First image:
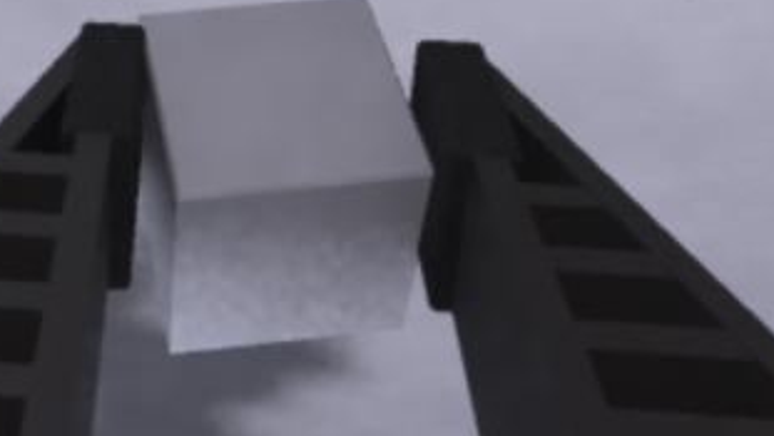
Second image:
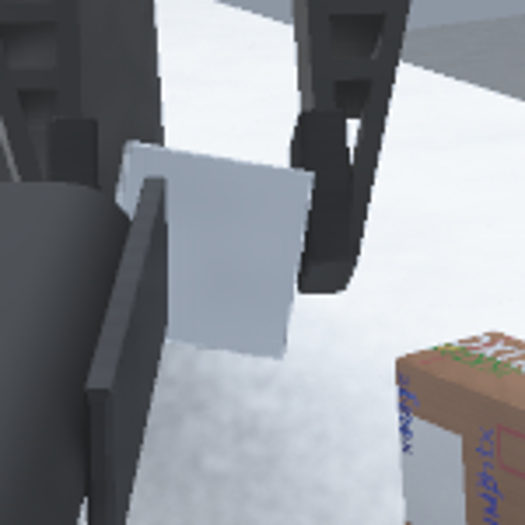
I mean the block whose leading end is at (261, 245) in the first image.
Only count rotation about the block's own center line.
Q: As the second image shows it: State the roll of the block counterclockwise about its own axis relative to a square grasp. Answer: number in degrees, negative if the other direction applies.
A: -12
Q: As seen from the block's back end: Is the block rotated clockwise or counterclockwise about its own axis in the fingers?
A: Counterclockwise
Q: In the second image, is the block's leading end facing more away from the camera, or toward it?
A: Toward
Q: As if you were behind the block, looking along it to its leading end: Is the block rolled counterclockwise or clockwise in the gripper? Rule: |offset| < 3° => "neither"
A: Counterclockwise
